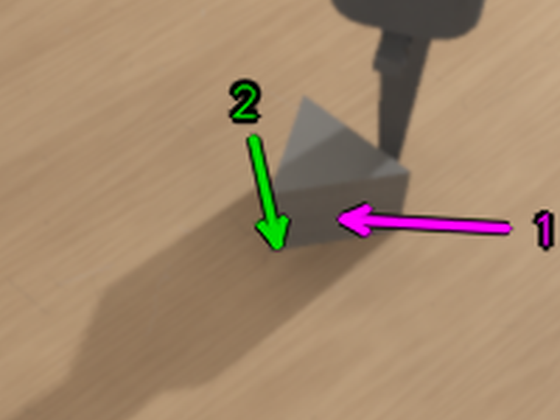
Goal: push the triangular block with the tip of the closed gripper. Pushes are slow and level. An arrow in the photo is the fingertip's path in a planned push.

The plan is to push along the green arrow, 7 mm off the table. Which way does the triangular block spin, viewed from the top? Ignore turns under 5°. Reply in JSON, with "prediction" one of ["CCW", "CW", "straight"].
{"prediction": "CCW"}
